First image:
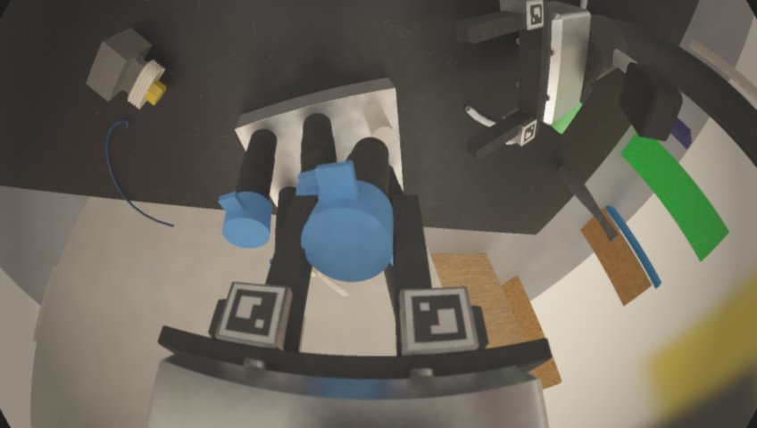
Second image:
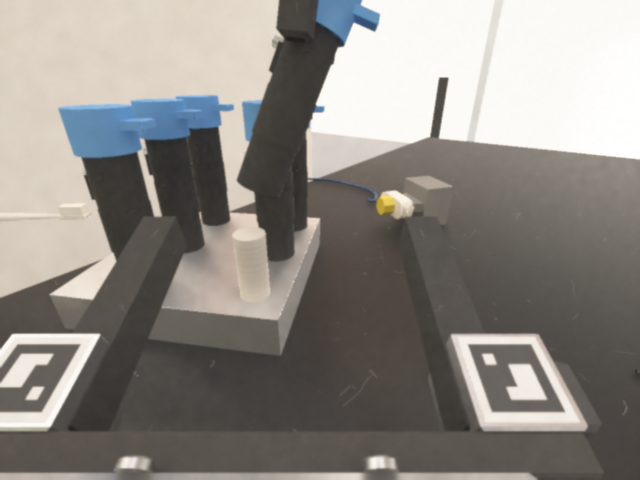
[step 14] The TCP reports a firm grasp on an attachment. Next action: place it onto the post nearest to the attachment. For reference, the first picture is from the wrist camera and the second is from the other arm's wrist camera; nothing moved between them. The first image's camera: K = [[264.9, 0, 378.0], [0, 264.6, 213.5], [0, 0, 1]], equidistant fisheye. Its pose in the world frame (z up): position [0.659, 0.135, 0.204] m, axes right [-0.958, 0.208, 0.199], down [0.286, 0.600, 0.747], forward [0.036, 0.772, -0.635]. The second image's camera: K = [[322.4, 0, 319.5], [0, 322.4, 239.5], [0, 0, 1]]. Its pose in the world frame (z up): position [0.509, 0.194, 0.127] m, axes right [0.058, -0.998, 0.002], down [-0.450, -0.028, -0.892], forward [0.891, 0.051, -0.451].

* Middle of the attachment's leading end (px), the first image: (370, 154)
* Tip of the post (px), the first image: (383, 136)
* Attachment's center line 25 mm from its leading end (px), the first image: (366, 168)
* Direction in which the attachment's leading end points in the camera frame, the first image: [0.05, -0.50, 0.87]
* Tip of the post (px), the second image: (248, 233)
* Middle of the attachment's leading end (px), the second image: (258, 188)
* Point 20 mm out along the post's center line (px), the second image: (244, 194)
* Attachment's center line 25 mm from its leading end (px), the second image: (276, 139)
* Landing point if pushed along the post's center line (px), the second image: (261, 224)
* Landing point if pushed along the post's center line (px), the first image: (365, 137)
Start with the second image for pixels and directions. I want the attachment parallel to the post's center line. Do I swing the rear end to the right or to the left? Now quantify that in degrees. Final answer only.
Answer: Left, 24°
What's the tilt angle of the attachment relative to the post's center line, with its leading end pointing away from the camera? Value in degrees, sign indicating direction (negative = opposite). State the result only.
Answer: -3
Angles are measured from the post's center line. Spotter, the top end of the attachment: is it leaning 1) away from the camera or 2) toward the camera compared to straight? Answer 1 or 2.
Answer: 1
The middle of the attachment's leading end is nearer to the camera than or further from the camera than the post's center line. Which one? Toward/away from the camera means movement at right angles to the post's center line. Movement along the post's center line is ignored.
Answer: Further
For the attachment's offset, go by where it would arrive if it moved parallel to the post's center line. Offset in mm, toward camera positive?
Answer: -10.3 mm
